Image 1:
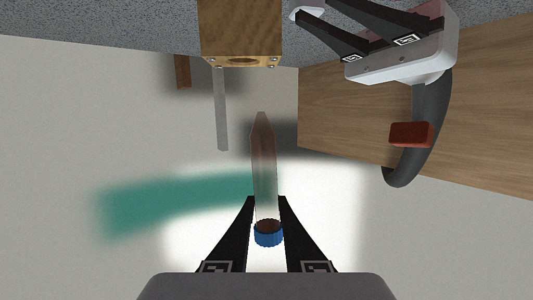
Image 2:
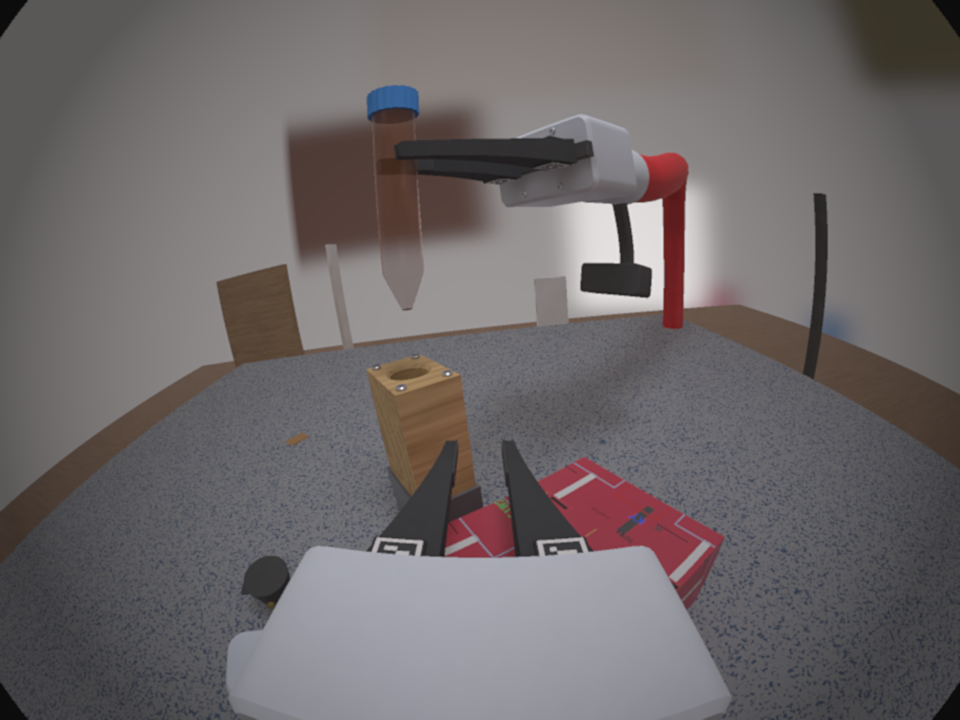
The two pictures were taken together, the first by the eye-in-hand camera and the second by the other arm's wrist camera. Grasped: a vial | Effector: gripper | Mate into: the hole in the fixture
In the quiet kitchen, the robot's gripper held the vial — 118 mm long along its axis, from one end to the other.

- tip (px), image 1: [260, 111]
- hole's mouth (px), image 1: [242, 62]
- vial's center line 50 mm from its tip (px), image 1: [264, 169]
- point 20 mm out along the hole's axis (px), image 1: [243, 88]
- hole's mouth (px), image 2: [408, 371]
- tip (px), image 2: [407, 309]
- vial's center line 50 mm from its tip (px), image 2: [398, 215]
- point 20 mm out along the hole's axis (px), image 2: [403, 339]
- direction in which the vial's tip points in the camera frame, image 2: [0.06, 0.94, 0.33]
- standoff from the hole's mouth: 38.6 mm
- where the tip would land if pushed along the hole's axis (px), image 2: [418, 377]
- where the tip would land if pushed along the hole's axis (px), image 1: [259, 61]
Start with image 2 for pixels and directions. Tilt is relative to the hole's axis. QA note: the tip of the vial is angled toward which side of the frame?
Left
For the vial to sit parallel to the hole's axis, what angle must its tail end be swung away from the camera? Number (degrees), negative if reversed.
+2
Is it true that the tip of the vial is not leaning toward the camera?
Yes
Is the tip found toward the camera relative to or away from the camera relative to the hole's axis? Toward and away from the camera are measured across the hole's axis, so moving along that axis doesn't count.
toward
